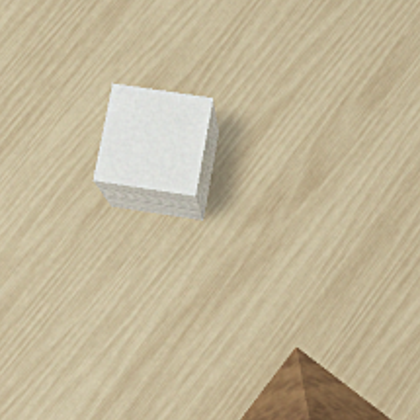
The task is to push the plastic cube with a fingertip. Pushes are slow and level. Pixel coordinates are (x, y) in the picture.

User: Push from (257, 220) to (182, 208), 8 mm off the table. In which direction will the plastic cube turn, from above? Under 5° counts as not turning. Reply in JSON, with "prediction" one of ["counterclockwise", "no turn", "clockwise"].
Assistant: {"prediction": "clockwise"}

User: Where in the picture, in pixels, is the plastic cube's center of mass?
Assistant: (159, 154)
